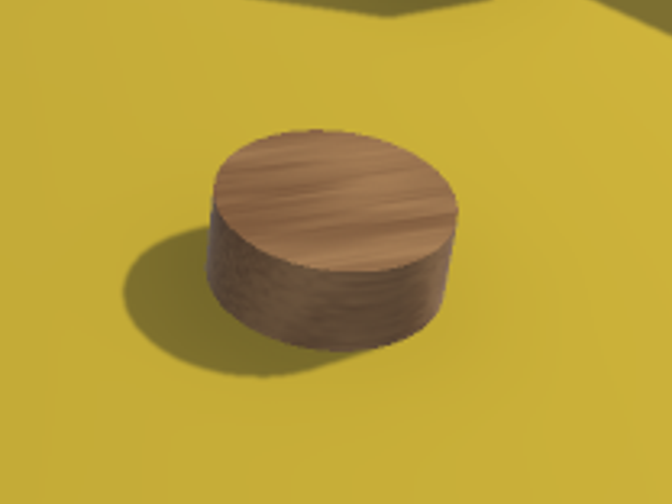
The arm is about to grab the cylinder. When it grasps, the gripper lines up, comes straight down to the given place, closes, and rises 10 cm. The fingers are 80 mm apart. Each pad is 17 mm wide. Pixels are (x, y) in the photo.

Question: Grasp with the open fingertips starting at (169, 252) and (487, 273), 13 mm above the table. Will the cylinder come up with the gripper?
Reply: Yes.
